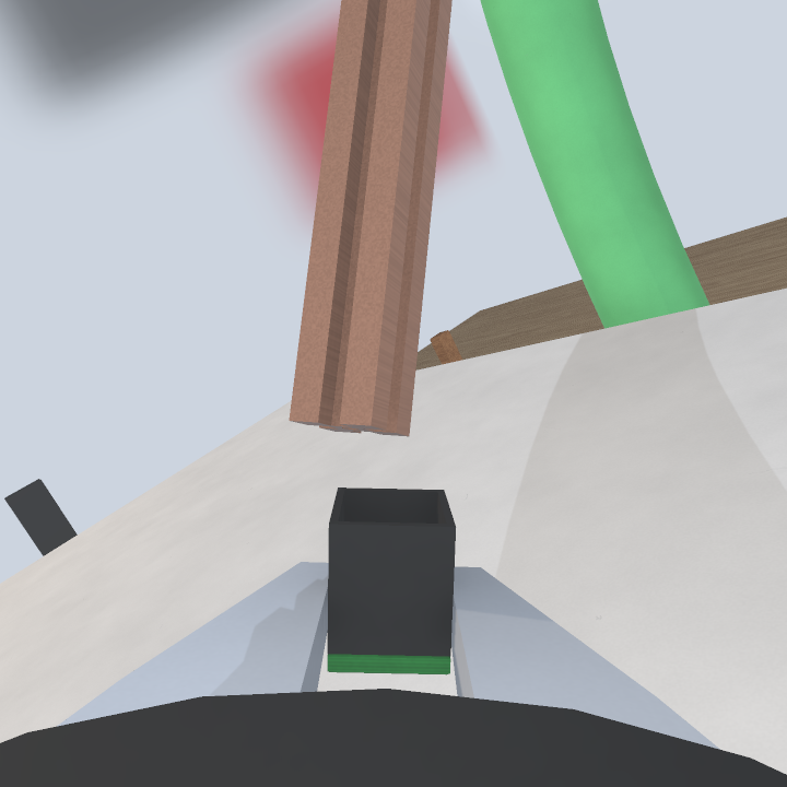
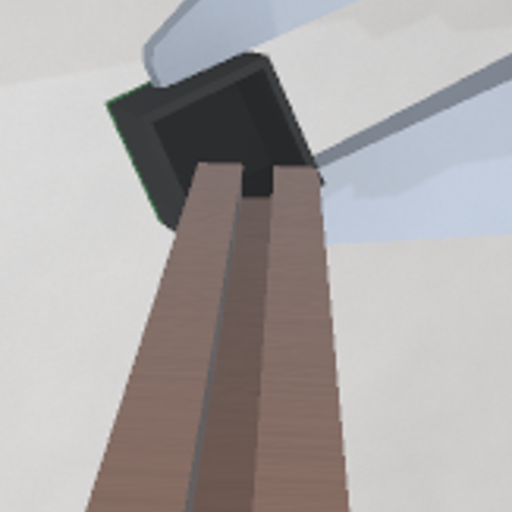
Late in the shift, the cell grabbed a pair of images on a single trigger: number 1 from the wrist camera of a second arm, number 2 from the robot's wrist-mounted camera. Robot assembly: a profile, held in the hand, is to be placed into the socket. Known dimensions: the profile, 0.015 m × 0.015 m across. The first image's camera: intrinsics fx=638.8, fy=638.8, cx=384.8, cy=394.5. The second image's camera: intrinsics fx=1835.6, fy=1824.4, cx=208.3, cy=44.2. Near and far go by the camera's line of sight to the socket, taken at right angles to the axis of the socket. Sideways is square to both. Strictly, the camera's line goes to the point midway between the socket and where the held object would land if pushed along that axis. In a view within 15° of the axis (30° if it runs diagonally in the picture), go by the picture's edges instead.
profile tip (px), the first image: [351, 428]
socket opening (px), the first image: [391, 505]
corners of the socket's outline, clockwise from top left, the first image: [344, 489], [437, 491], [446, 523], [338, 521]
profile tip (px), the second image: [256, 224]
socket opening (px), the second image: [233, 151]
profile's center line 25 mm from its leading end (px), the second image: [251, 266]
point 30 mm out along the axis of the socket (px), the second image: [299, 179]
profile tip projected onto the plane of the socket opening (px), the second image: [231, 210]
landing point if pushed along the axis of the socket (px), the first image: [349, 498]
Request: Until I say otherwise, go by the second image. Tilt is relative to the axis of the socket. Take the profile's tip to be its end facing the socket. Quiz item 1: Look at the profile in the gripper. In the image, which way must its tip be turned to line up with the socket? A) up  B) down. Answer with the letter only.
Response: B
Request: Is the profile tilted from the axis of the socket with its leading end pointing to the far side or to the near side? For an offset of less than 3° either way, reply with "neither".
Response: far side
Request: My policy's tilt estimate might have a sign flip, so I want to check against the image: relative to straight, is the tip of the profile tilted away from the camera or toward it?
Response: The tip is tilted away from the camera.
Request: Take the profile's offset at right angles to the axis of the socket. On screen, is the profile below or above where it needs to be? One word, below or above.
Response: below
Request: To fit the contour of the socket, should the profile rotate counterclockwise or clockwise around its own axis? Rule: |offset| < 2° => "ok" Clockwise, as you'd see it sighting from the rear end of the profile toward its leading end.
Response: counterclockwise
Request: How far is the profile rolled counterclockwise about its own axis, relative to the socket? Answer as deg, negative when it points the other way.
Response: -26
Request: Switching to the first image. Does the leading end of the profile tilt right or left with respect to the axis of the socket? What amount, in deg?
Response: left, 5°
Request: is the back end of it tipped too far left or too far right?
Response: right
